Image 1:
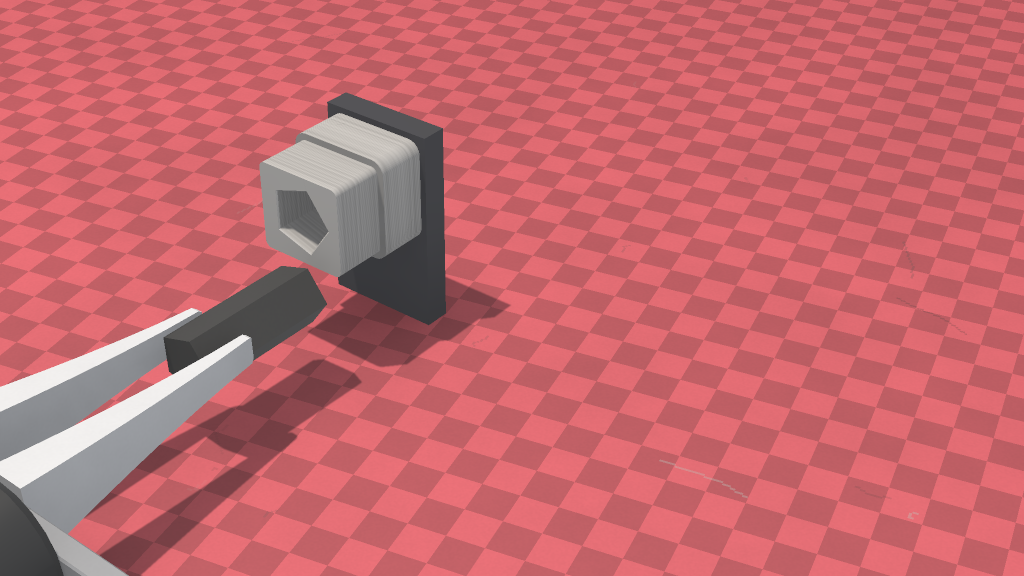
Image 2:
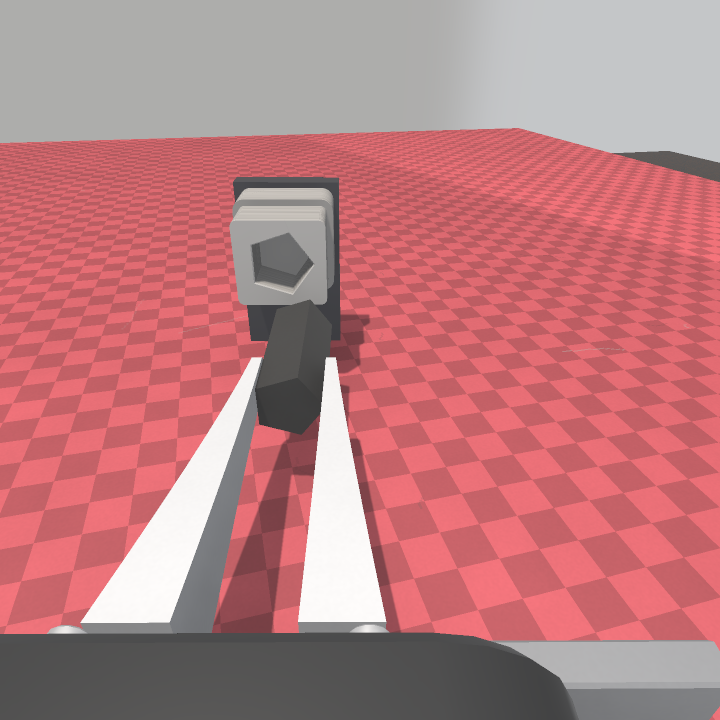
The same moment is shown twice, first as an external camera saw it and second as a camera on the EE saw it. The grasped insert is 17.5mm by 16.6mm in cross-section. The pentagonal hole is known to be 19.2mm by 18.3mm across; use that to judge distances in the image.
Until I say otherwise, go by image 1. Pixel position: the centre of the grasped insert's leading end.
x=302, y=291
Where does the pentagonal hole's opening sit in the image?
x=300, y=219
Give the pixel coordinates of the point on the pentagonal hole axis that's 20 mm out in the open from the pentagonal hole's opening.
x=246, y=251
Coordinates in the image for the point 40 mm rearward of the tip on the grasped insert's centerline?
x=190, y=362
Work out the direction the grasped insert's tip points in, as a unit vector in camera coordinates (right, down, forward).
[0.62, -0.44, 0.65]
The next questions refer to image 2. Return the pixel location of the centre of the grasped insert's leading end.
x=302, y=324
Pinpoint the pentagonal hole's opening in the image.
x=280, y=264
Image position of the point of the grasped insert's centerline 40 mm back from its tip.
x=288, y=403
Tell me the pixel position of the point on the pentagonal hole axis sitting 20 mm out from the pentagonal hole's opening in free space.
x=273, y=291
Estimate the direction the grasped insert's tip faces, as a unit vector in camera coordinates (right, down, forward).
[-0.01, -0.54, 0.84]
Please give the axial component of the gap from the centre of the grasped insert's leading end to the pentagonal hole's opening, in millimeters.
7.1 mm
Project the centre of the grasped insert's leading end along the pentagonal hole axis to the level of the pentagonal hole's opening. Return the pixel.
x=303, y=314
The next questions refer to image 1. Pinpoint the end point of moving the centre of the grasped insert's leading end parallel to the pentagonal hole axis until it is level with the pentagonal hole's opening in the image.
x=320, y=280
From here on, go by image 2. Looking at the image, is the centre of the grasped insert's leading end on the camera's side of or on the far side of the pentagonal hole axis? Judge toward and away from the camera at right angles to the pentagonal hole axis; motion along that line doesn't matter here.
far side
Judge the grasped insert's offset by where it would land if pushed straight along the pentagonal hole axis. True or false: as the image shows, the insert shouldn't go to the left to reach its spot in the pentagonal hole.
False
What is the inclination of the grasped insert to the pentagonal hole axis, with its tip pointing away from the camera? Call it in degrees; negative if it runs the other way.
-1.5
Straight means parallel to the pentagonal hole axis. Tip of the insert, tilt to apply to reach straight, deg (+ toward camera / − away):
-1.5°
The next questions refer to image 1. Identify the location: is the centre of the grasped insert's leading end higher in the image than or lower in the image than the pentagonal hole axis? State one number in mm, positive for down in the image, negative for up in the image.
+16.9
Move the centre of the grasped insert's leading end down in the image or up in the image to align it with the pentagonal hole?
up
